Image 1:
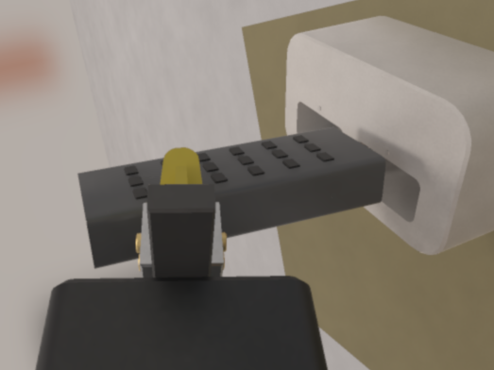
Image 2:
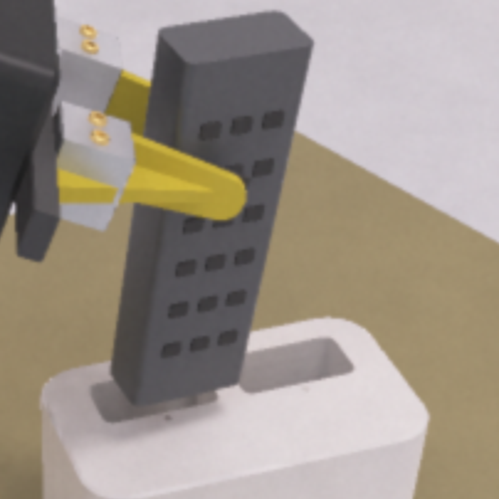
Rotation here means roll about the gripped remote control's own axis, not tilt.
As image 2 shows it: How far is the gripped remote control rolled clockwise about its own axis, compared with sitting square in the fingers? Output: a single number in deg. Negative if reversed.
-21.8
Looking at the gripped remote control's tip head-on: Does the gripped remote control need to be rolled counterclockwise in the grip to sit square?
yes
